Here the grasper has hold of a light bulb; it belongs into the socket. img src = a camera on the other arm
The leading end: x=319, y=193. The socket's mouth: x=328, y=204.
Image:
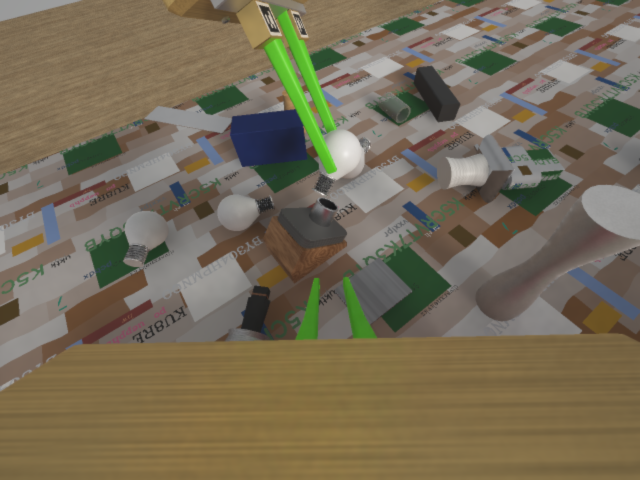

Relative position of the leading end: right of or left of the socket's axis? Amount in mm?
left, 9 mm

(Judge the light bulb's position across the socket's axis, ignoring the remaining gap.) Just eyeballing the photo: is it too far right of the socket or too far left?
It's too far left.

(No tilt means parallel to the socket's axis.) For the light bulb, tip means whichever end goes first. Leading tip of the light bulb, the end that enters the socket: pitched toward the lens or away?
Toward the lens

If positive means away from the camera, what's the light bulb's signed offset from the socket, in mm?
-4 mm

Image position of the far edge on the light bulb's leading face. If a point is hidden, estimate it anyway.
x=319, y=193

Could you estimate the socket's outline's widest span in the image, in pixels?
20 px

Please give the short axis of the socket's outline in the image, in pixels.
8 px

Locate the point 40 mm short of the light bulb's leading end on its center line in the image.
x=344, y=142

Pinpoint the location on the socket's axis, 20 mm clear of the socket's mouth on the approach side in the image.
x=340, y=181

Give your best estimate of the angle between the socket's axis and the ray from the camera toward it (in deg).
67 degrees

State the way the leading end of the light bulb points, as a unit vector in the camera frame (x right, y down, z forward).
[-0.44, 0.88, 0.17]

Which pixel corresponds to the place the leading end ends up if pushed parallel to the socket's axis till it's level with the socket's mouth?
x=316, y=199
